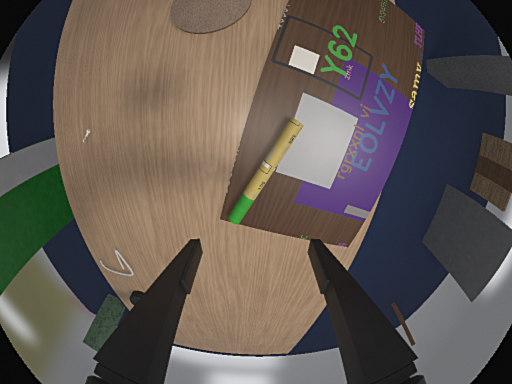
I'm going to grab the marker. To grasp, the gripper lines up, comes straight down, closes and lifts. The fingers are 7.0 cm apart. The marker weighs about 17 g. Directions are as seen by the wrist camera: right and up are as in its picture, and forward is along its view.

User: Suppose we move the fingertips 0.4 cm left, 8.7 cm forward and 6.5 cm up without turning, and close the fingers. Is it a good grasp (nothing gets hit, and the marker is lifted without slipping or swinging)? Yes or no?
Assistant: Yes

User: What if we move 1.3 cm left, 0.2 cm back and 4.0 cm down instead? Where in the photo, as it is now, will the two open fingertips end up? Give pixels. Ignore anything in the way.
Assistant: (189, 295) and (287, 299)

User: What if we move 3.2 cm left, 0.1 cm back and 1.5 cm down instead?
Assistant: (161, 262) and (260, 269)
